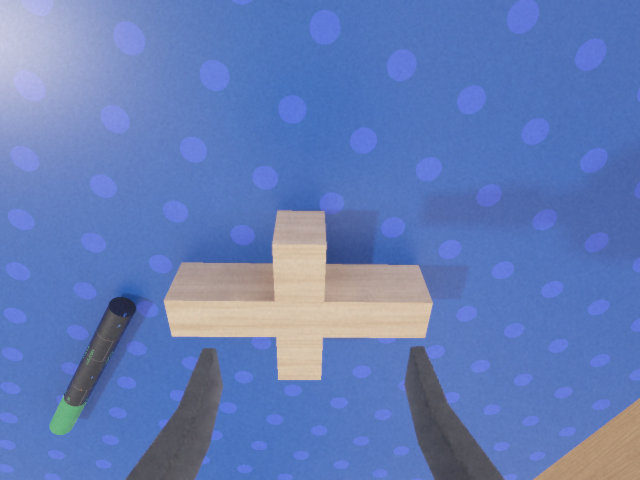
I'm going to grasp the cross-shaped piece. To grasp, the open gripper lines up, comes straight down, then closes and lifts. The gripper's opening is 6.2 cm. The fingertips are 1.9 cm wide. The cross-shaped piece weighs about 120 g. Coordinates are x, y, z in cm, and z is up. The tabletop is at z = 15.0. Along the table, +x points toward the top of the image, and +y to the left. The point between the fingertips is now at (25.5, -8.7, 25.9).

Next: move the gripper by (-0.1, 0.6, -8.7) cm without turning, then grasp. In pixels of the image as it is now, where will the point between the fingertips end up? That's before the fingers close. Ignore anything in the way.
(302, 235)

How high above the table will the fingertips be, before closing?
2.2 cm

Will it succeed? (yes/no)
yes

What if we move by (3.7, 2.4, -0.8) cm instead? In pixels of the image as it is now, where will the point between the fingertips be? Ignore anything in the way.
(231, 263)

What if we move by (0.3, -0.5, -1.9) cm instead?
(327, 319)

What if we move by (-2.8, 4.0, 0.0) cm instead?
(204, 420)

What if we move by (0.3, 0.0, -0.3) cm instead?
(313, 353)

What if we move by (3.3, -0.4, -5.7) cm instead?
(321, 200)

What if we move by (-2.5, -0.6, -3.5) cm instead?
(328, 343)

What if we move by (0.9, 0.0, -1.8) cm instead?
(313, 311)
